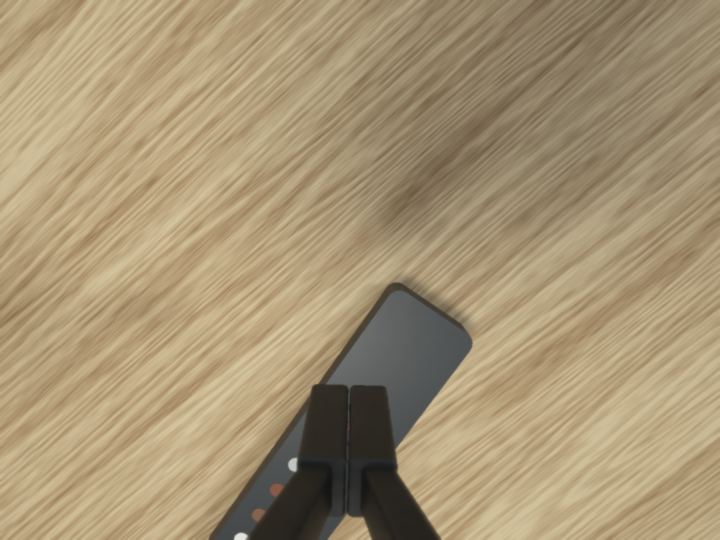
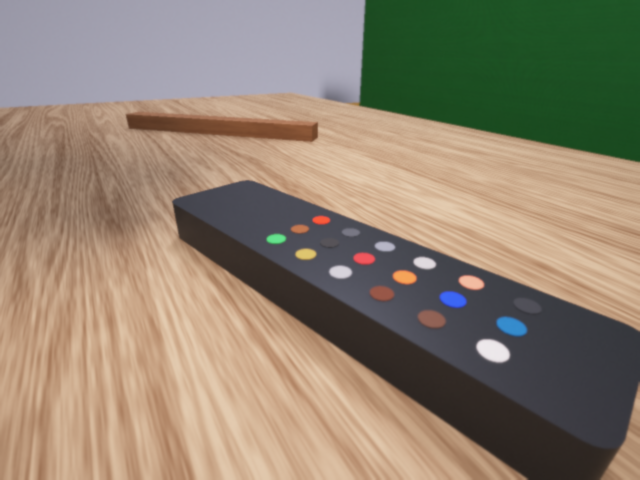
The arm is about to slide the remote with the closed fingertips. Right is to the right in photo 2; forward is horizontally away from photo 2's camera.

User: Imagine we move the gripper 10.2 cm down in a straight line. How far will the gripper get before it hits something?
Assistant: All the way
